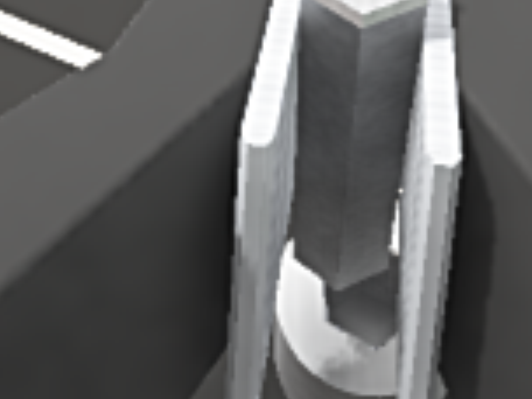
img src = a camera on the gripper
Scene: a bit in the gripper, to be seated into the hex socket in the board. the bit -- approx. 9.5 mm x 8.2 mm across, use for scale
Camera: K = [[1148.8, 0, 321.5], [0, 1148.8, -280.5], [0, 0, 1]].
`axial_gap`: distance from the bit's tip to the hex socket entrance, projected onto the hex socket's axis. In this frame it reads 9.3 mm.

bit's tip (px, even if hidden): [341, 238]
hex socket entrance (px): [371, 290]
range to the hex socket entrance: 11.8 cm
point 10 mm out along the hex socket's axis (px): [378, 240]
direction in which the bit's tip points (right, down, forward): [-0.03, 0.76, 0.65]
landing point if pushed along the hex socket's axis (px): [337, 285]
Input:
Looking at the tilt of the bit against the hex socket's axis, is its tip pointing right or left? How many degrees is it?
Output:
0.0 degrees
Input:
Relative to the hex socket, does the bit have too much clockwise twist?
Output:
Yes.
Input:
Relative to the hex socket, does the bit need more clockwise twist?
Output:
No.
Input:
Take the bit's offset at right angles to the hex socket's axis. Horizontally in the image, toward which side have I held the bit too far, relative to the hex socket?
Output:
The left.
